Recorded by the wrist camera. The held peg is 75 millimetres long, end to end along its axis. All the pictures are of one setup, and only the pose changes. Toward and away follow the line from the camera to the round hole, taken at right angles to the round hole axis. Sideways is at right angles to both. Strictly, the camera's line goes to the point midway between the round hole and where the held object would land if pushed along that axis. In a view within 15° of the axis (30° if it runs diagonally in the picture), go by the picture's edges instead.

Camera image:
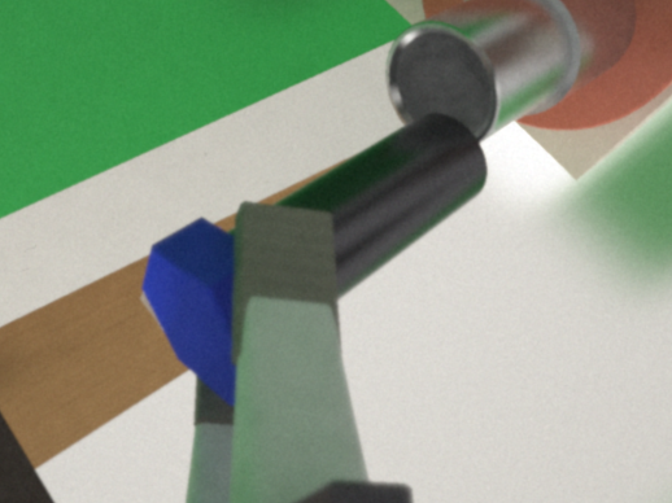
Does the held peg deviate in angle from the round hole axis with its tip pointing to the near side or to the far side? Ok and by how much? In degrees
0°

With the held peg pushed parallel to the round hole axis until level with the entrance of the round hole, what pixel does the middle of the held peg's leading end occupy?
(448, 155)

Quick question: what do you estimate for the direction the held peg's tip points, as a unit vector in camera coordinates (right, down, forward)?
[0.74, -0.43, 0.51]

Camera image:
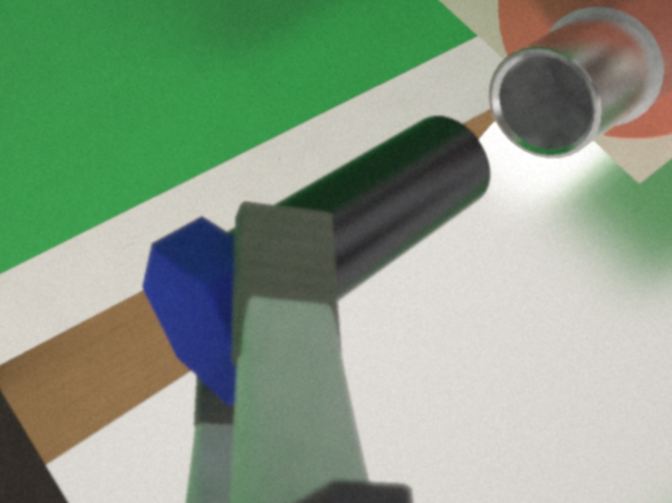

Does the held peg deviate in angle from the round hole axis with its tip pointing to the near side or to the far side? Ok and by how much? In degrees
0°

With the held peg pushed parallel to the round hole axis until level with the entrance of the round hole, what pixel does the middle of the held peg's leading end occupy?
(536, 104)

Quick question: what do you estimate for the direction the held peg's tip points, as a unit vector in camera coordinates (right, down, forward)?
[0.75, -0.42, 0.50]

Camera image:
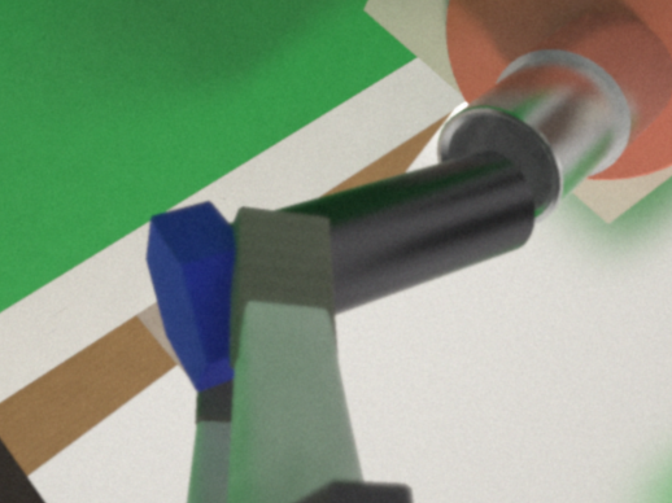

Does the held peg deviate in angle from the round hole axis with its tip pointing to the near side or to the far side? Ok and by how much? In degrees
Near side, 5°

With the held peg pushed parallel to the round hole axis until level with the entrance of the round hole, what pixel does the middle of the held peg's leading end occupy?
(512, 184)

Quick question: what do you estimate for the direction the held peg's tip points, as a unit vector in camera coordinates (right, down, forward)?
[0.90, -0.25, 0.36]

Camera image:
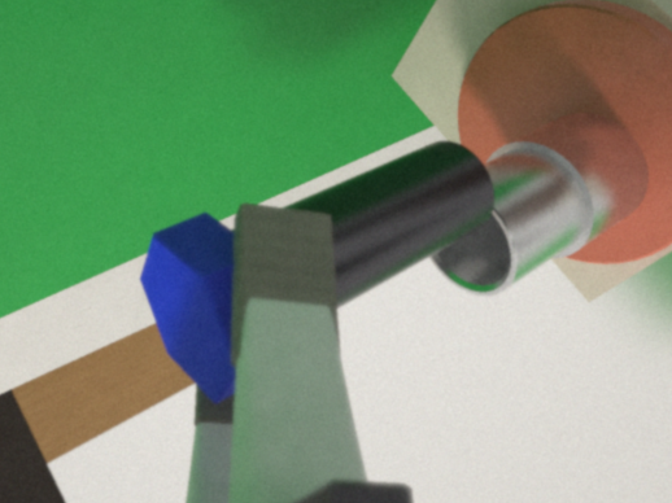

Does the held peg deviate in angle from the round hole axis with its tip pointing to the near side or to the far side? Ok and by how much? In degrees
Far side, 3°

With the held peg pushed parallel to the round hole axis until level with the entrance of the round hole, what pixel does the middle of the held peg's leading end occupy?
(475, 175)

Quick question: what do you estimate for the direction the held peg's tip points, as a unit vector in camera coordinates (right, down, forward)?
[0.79, -0.33, 0.52]

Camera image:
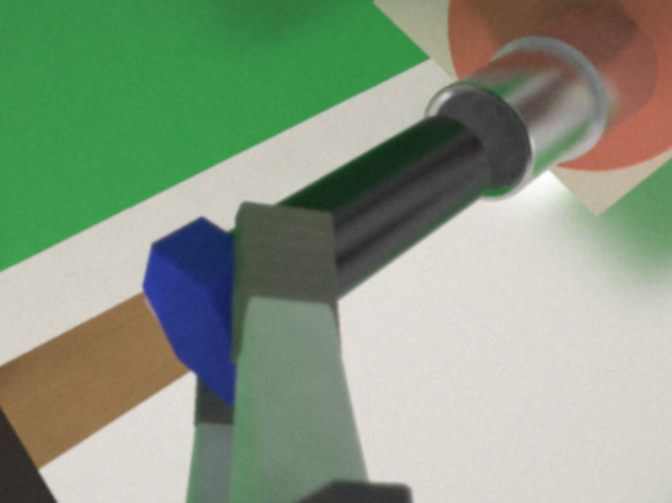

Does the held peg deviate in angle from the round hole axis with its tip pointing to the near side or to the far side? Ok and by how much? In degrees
0°

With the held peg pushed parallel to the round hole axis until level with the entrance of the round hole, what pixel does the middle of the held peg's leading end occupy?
(473, 144)

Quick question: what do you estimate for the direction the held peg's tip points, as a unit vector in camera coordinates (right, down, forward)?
[0.75, -0.42, 0.50]

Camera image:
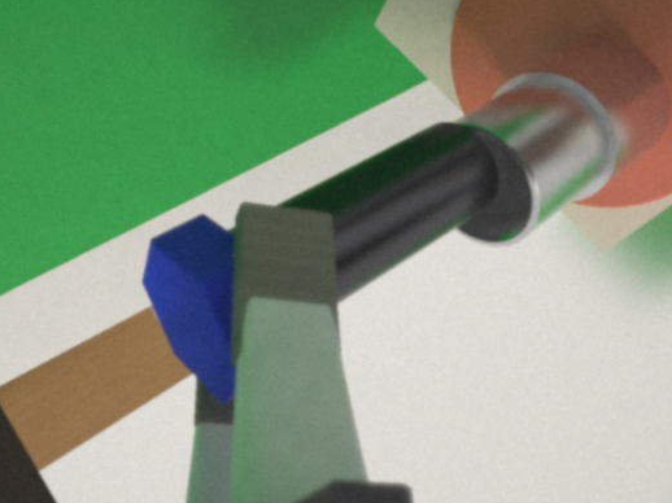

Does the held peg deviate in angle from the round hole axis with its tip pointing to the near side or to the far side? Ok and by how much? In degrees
Near side, 1°

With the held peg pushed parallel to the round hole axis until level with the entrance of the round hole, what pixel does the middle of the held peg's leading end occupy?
(456, 167)

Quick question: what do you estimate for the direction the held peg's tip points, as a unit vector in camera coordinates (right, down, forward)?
[0.78, -0.39, 0.48]

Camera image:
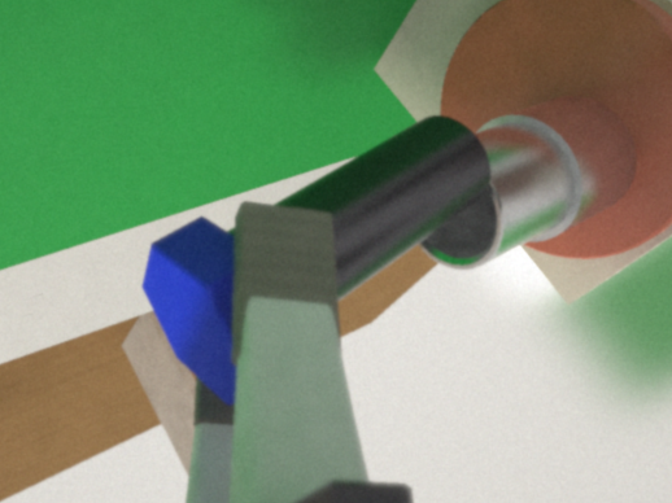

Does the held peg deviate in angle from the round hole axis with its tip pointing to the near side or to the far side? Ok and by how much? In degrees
Near side, 3°

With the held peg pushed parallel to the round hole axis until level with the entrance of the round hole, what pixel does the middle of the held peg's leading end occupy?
(452, 159)

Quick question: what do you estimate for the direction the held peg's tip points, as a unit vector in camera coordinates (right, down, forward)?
[0.75, -0.42, 0.50]

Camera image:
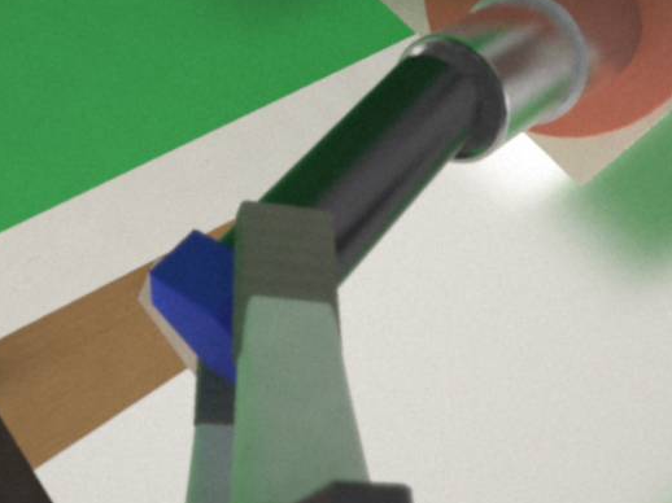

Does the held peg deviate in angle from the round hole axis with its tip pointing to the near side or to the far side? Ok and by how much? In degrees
Near side, 6°

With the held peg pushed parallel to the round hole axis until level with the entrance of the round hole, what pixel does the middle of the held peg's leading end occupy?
(443, 93)

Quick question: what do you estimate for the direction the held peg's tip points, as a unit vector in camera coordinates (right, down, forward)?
[0.65, -0.64, 0.41]
